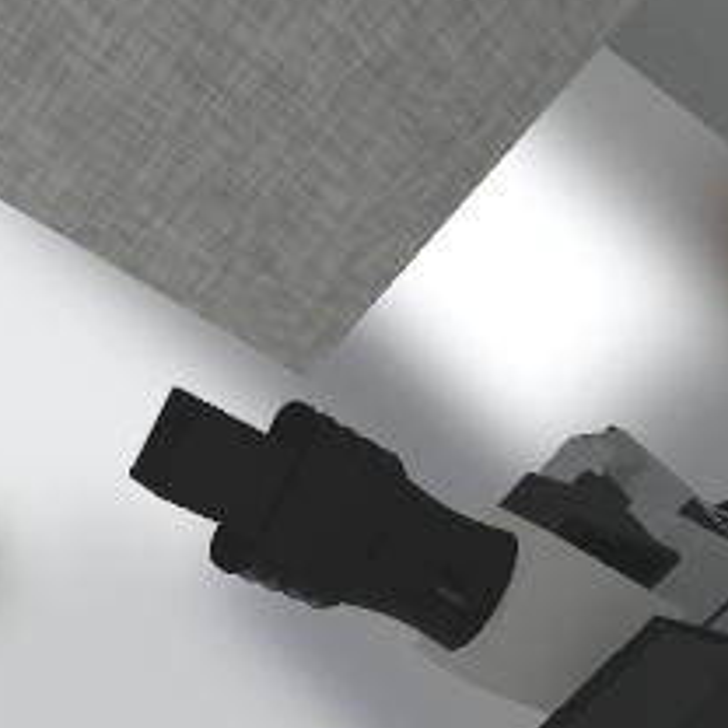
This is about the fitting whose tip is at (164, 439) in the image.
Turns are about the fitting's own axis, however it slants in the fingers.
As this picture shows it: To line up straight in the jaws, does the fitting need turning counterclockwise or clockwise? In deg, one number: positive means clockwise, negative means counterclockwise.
20
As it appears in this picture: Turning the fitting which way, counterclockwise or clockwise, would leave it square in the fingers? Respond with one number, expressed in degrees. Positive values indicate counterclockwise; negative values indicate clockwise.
-20
